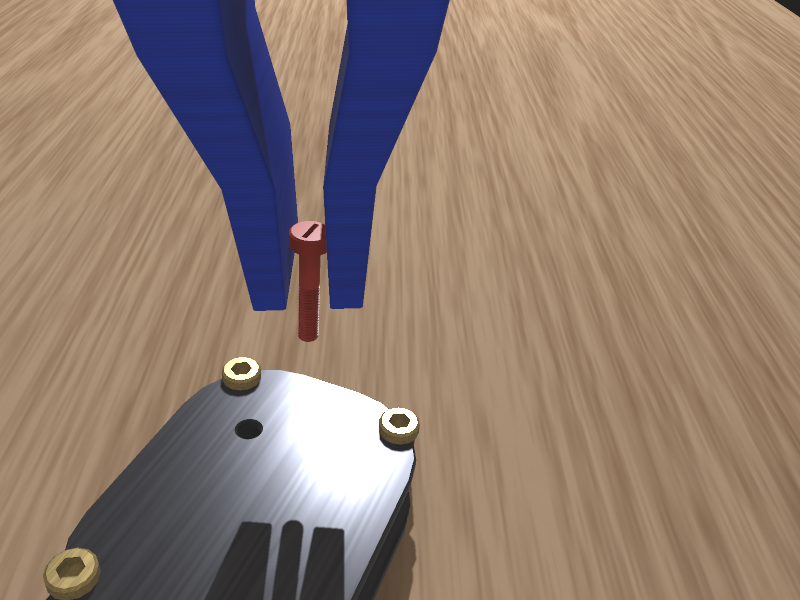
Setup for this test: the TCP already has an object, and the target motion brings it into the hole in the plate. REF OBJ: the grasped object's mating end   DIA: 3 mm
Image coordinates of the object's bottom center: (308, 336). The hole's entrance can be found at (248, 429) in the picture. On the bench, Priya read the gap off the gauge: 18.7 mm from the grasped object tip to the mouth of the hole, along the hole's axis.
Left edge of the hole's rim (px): (235, 429)
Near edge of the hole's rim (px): (248, 438)
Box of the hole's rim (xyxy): [236, 419, 261, 438]
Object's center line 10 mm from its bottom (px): (309, 280)
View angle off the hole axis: 44°
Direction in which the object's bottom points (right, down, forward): [-0.09, 0.80, 0.59]
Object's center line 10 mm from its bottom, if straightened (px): (308, 280)
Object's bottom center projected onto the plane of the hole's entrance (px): (307, 425)
